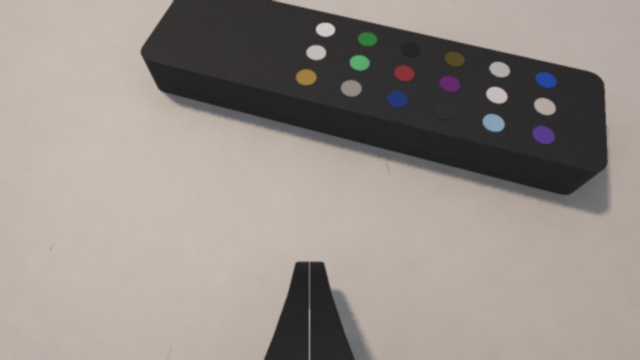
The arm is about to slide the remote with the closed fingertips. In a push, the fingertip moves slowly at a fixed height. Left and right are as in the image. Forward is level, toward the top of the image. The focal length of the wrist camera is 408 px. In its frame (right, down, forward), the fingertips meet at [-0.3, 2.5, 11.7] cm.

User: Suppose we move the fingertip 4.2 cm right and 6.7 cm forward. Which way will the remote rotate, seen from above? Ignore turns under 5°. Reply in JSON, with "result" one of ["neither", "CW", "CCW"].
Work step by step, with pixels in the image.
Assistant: The push goes from [309, 267] to [426, 85].
In the image, it goes mostly up.
The center of mass is at [367, 82]. Projected to the push's height, it's at [368, 78].
The push's line passes right of the center of mass.
Pushing up, right of the center of mass, turns it counterclockwise.
Answer: {"result": "CCW"}

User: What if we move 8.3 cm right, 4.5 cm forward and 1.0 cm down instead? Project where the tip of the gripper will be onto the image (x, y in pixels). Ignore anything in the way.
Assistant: [540, 153]
